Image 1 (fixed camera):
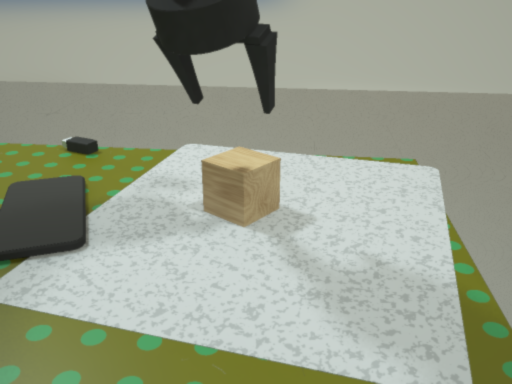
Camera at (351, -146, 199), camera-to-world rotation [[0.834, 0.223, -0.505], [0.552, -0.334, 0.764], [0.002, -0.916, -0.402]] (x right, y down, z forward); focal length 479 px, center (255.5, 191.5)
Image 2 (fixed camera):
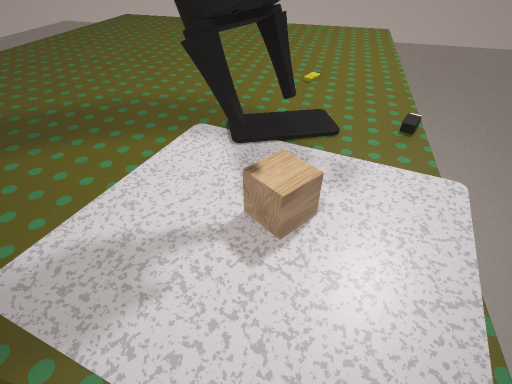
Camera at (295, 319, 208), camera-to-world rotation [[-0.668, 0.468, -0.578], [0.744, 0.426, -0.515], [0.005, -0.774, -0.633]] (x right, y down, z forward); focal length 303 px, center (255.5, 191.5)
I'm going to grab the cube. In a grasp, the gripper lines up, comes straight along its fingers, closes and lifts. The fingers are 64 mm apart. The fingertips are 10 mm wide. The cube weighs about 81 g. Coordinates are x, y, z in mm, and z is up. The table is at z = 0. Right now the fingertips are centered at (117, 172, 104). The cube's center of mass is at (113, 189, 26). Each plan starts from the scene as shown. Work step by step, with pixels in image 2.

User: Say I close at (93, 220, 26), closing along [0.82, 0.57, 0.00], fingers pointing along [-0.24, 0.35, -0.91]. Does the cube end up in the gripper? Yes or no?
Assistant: Open fingertips: (322, 220) and (319, 176)
Their height above the table: 26 mm
Way in: clear.
The fingers overlap it by 30 mm from their tips.
They meet a corner or a slope.
That's too steep for friction to hold.
Answer: No

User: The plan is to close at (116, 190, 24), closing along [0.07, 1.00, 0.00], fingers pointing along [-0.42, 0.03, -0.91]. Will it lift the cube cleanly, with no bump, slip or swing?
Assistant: Open fingertips: (256, 180) and (307, 212)
Their height above the table: 24 mm
Way in: clear.
The fingers overlap it by 32 mm from their tips.
Width at the pads: 51 mm
Once gripped, the pads press on it head-on.
Weight: about 81 g
Center of mass: (281, 192)
The pads can hold that.
Answer: Yes.

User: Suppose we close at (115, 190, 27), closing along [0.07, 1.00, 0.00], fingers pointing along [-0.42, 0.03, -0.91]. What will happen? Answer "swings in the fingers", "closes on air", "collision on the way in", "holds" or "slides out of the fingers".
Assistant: Open fingertips: (257, 178) and (308, 209)
Their height above the table: 27 mm
Way in: clear.
The fingers overlap it by 29 mm from their tips.
Width at the pads: 51 mm
Once gripped, the pads press on it head-on.
Weight: about 81 g
Center of mass: (281, 192)
The pads can hold that.
Answer: holds
